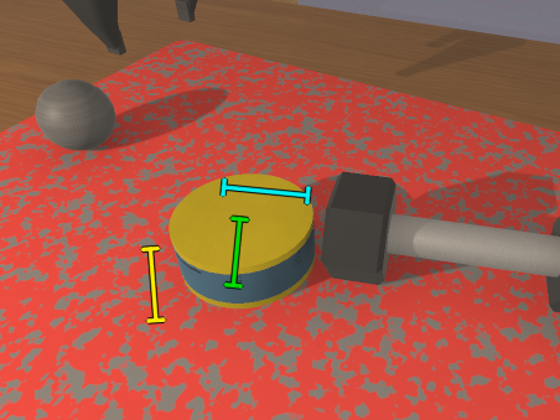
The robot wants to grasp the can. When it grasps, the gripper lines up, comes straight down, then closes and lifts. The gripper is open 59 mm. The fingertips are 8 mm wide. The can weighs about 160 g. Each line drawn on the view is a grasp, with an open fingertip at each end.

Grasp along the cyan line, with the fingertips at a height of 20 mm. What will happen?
It slips out as the fingers close.
